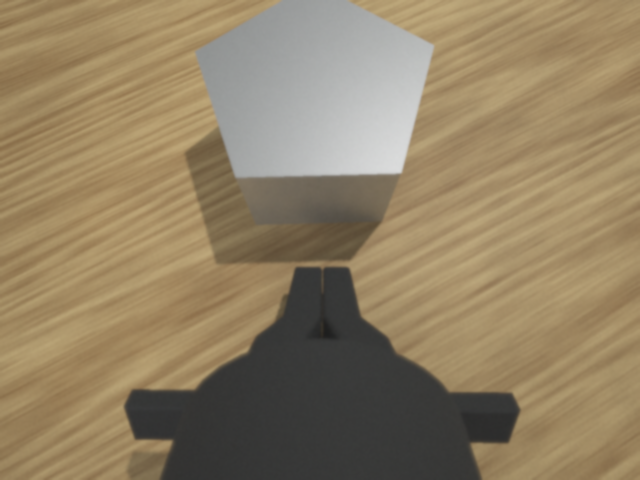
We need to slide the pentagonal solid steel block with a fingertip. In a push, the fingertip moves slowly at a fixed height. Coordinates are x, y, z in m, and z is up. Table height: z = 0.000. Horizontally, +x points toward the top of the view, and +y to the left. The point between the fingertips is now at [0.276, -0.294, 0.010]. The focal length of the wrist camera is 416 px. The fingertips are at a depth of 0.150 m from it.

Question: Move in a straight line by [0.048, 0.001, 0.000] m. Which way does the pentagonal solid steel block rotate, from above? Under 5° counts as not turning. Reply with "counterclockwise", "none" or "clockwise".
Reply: none

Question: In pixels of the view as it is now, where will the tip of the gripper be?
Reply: [319, 167]

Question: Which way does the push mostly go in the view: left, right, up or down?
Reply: up

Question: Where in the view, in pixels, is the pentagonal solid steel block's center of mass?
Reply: [316, 117]

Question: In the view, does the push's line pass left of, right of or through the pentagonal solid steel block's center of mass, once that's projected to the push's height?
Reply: Through it

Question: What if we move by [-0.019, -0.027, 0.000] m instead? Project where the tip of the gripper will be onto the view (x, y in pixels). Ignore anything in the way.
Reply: [399, 340]
